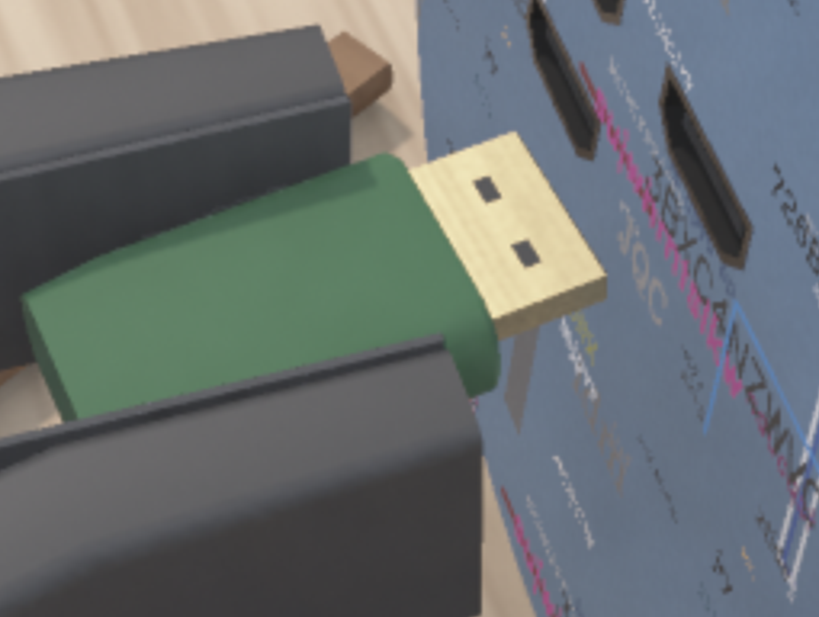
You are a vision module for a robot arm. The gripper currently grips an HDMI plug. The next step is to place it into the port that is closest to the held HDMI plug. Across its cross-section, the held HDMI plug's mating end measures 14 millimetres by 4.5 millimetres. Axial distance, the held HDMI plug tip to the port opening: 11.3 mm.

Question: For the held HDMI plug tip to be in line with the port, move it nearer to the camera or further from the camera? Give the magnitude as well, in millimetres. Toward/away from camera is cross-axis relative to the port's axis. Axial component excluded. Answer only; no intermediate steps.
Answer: further, 1.3 mm
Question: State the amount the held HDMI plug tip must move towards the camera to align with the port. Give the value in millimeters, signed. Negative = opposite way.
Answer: -1.3
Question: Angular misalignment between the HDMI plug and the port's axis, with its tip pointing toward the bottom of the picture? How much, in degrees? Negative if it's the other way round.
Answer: -11
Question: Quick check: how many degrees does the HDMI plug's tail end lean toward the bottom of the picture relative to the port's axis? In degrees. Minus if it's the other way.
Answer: +11
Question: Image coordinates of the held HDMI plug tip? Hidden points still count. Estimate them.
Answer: [562, 221]
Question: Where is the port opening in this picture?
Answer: [702, 175]
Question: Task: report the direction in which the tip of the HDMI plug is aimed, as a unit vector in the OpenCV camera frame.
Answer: [0.93, -0.29, 0.23]
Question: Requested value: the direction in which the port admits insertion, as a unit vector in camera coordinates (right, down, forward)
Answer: [0.97, -0.10, 0.23]
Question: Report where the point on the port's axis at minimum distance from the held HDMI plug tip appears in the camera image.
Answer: [552, 198]
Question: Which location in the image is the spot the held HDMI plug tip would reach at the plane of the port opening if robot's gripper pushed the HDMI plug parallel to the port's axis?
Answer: [713, 197]
